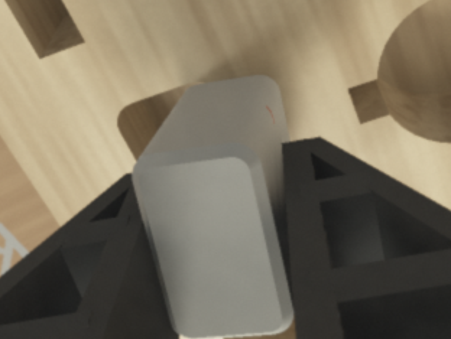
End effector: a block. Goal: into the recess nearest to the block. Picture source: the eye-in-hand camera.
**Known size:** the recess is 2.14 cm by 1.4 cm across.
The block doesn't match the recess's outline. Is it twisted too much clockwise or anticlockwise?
clockwise
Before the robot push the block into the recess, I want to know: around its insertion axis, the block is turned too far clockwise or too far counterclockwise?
Too far clockwise
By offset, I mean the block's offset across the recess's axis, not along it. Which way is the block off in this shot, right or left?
It's off to the right.
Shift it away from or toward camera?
Away
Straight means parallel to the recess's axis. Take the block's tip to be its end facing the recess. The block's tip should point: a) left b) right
a
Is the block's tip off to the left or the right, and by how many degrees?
The right, 9°
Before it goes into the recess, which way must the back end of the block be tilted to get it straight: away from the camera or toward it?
The back end must be tilted 12° away from the camera.
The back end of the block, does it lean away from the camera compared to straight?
No
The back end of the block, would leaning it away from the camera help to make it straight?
Yes
